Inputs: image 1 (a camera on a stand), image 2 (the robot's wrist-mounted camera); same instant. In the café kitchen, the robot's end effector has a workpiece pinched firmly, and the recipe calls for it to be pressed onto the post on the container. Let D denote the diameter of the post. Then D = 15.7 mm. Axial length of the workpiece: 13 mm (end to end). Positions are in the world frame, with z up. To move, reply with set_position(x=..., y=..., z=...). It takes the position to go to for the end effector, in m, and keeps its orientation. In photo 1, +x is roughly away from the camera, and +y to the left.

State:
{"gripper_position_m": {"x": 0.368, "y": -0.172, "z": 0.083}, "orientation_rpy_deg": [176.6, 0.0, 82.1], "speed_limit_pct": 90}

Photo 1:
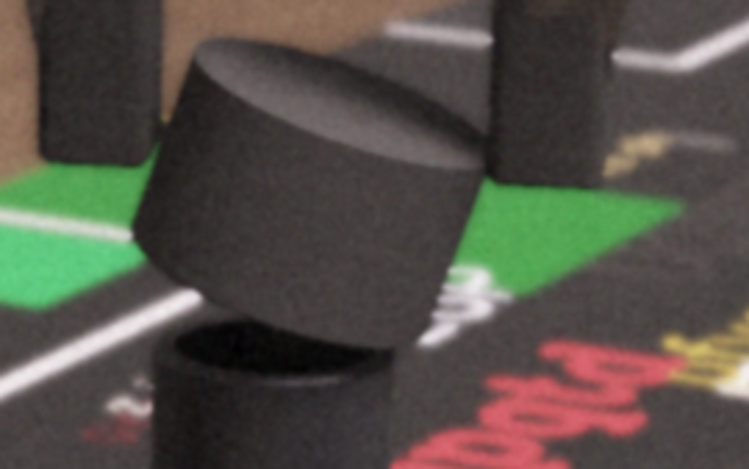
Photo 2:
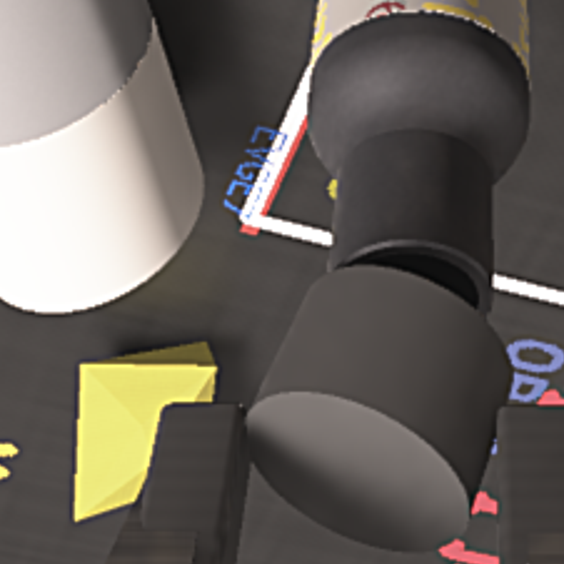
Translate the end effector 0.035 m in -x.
set_position(x=0.333, y=-0.172, z=0.083)

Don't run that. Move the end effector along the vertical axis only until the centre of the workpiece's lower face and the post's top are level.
set_position(x=0.368, y=-0.172, z=0.079)

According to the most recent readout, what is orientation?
[176.6, 0.0, 82.1]
